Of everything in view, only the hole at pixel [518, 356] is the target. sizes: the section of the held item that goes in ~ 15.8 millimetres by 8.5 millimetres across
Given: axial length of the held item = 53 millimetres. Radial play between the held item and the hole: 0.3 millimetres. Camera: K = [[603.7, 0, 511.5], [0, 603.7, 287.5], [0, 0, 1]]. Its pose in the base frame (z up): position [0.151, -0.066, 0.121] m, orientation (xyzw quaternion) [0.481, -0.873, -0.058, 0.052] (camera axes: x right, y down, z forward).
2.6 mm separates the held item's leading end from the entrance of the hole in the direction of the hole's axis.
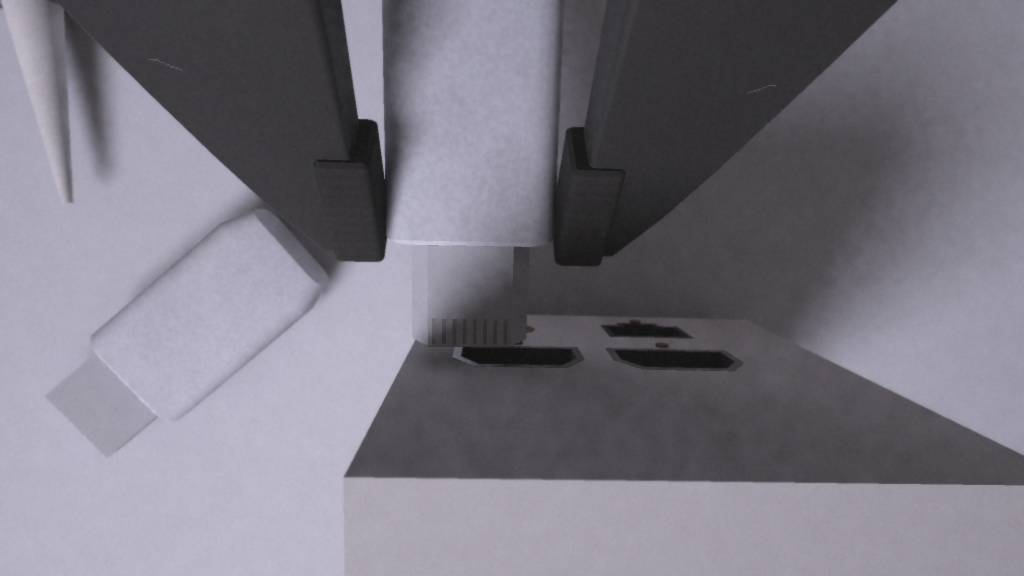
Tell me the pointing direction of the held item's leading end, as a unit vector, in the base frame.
[-0.83, 0.55, -0.08]

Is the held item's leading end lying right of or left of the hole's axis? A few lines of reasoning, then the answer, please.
Leading end at (469, 338), hole at (518, 356)
Gap along the axis ≈ 2.6 mm
Pushed straight in, it lands at (469, 356)
Its miss has a component of 49.2 px left
Scale that way ≈ 7.05 px/mm
Offset = 49.2 / 7.05 = 7.0 mm
Final answer: left

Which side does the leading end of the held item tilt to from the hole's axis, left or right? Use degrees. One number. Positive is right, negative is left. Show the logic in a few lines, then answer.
Leading end at (469, 338)
30 mm back along its center line: (472, 116)
If it were straight, that would be at (473, 118)
The difference has a component of 0.7 px left
At about 7.63 px/mm, that's 0.7 / 7.63 = 0.1 mm
Its back end leans asin(0.1 / 30) = 0° that way
Final answer: 0

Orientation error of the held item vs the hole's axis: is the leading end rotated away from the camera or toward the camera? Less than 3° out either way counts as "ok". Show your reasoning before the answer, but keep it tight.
Leading end at (469, 338)
30 mm back along its center line: (472, 116)
If it were straight, that would be at (473, 118)
The difference has a component of 2.3 px toward the camera
At about 1.02 px/mm, that's 2.3 / 1.02 = 2.3 mm
Its back end leans asin(2.3 / 30) = 4° that way, so its leading end points away from the camera
Final answer: away

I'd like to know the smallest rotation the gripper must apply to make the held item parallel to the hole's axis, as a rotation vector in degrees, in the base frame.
[2, 4, 0]

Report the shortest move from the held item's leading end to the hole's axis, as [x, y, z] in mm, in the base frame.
[-3.9, -5.8, -0.5]

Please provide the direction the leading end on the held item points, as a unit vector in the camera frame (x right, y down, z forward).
[-0.03, 0.97, 0.23]

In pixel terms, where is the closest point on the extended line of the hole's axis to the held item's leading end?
(519, 338)
